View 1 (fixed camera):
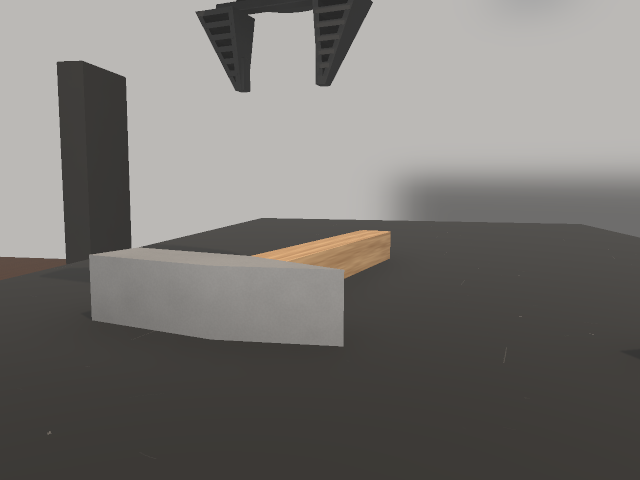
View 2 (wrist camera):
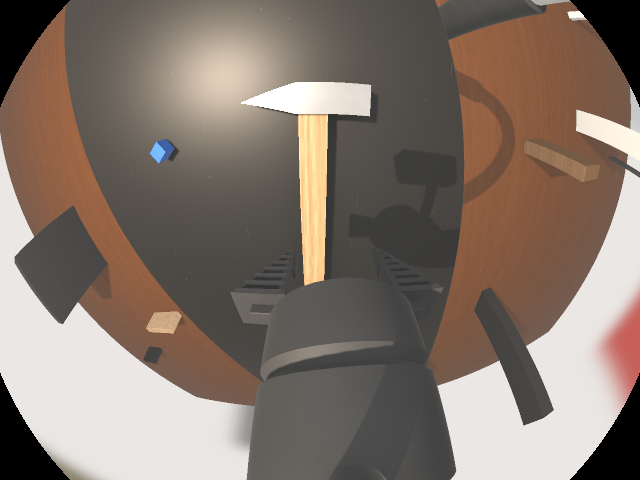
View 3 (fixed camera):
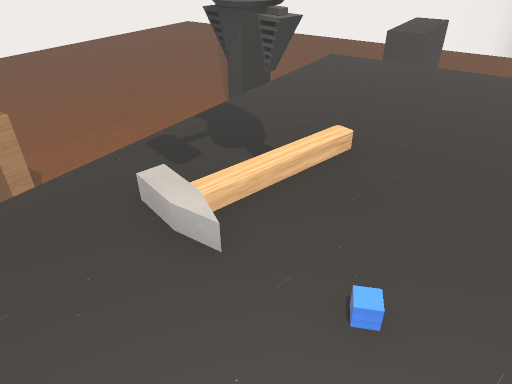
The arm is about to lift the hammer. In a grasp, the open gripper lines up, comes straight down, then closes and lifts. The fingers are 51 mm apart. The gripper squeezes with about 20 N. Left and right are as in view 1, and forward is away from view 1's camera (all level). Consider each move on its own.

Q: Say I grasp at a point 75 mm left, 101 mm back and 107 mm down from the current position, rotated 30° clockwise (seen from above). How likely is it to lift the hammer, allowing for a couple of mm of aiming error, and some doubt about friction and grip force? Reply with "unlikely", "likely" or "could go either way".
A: unlikely

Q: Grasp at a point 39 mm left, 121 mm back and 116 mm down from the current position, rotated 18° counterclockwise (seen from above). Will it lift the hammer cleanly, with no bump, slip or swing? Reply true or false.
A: false

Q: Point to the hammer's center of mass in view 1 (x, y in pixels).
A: (216, 286)

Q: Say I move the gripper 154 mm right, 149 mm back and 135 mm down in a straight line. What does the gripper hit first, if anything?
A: The plastic cube

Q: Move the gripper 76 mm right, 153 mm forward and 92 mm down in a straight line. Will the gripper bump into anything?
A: No

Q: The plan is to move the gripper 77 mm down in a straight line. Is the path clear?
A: Yes

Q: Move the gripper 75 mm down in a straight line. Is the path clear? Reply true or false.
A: true
